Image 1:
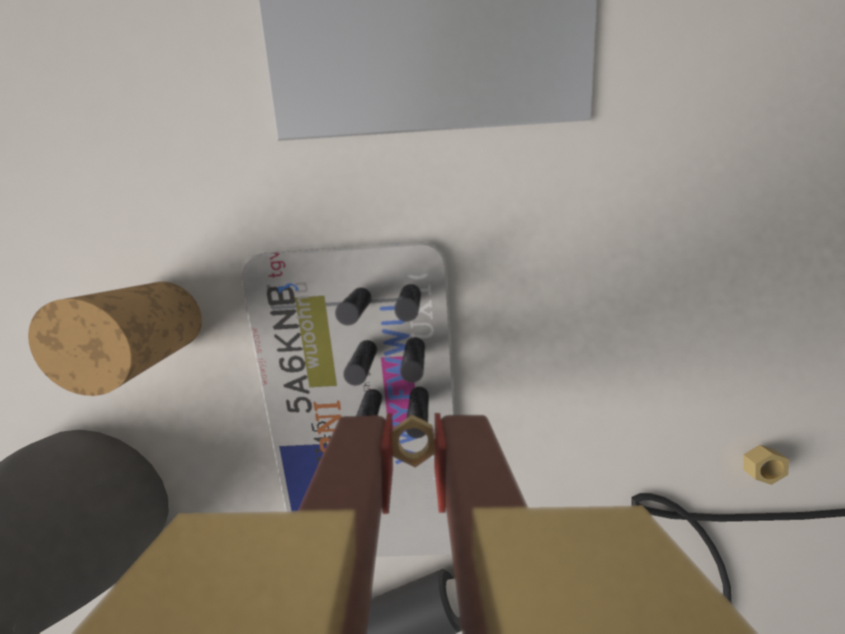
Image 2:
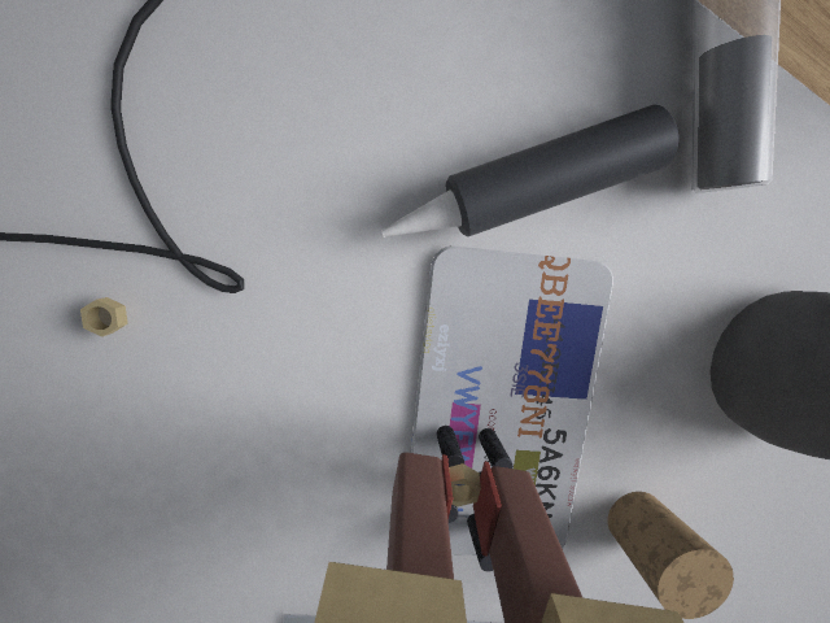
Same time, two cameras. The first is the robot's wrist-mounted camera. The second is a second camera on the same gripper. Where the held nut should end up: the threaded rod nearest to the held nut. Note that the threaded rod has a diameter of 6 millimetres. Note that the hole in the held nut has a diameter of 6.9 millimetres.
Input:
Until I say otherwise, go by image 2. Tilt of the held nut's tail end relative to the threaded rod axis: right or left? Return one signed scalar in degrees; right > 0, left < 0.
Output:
-11

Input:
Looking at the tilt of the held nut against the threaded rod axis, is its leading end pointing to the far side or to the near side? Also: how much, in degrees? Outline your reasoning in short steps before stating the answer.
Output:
Leading end at (459, 477)
10 mm back along its center line: (461, 509)
If it were straight, that would be at (466, 499)
The difference has a component of 9.3 px to the far side
At about 3.58 px/mm, that's 9.3 / 3.58 = 2.6 mm
Its tail end leans asin(2.6 / 10) = 15° that way, so its leading end points to the near side
Answer: 15° to the near side

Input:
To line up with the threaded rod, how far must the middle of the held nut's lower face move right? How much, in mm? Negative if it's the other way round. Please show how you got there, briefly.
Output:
Leading end at (459, 477), threaded rod at (455, 464)
Gap along the axis ≈ 5.1 mm
Pushed straight on, it lands at (456, 467)
Its miss has a component of 0.6 px right
Scale that way ≈ 3.52 px/mm
Offset = 0.6 / 3.52 = 0.2 mm
Answer: -0.2

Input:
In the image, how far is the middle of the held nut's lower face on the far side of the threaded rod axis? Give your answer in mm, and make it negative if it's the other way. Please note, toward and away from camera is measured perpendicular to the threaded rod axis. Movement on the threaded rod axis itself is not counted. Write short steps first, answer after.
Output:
Image 2: leading end at (459, 477), threaded rod at (455, 464)
Image 1: leading end at (413, 437), threaded rod at (416, 428)
Let g be the gap along the axis, d the offset away from image 2's camera, and s the offset to the right in image 2
s ≈ 0.2 mm
In image 2 it looks 3.3 mm out along the axis: 0.52 g + 0.85 d = 3.3
In image 1 it looks 2.1 mm out along the axis: 0.52 g - 0.73 d + 0.45 s = 2.1
Solving: g = 5.0 mm, d = 0.8 mm
Answer: 0.8
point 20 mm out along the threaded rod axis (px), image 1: (412, 481)
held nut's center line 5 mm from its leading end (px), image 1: (413, 443)
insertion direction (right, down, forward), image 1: [0.03, -0.26, 0.97]
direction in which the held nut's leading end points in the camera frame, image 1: [-0.02, 0.06, 1.00]
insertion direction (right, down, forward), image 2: [-0.07, -0.17, 0.98]
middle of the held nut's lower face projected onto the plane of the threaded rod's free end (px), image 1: (414, 426)

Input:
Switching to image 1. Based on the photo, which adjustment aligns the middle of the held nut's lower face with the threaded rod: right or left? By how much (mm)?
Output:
0.6 mm right
